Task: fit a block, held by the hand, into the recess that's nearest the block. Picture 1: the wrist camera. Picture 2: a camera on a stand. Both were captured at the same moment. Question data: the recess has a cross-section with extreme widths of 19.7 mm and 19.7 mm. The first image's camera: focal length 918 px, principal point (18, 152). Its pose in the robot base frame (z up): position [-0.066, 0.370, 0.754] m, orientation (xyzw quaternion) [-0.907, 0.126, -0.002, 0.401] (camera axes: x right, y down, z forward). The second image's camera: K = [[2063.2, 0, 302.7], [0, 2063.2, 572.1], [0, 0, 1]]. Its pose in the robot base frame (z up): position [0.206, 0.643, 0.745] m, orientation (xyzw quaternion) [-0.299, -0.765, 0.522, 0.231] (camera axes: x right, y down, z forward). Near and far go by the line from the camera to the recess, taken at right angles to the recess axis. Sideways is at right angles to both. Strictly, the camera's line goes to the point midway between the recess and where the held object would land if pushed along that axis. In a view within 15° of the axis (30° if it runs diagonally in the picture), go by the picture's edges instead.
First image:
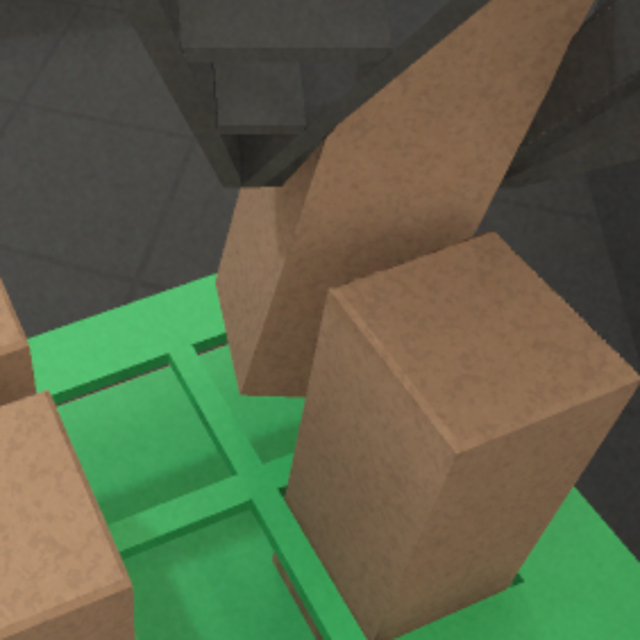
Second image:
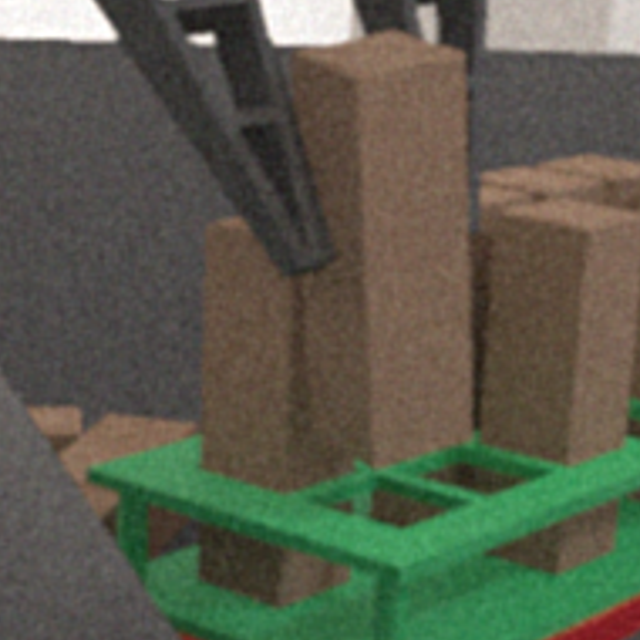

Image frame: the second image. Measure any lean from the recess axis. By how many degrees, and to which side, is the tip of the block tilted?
5° to the right

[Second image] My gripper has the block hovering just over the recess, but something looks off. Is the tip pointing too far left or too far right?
Too far right.

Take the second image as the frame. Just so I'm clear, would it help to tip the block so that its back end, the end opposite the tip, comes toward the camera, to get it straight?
No

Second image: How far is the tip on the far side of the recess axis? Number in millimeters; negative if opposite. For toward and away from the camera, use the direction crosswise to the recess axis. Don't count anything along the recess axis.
1.2

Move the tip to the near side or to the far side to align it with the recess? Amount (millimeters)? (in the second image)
1.2 mm to the near side

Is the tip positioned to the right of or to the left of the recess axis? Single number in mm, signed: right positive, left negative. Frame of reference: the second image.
-0.2

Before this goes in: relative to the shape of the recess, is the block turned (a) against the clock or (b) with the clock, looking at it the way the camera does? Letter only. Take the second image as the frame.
b

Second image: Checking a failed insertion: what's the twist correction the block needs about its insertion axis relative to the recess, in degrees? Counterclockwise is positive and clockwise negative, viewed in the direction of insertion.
19°
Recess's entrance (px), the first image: (290, 376)
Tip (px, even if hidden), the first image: (296, 340)
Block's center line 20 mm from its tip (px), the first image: (338, 228)
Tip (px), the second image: (391, 438)
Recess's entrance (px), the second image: (389, 501)
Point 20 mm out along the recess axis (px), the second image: (396, 379)
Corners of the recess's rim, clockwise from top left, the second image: (301, 500), (378, 474), (476, 502), (400, 530)
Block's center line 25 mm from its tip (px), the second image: (385, 287)
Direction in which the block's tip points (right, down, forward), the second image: [0.06, 0.88, 0.46]
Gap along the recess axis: 10.1 mm
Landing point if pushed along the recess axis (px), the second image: (388, 498)
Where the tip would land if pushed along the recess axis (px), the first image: (288, 384)
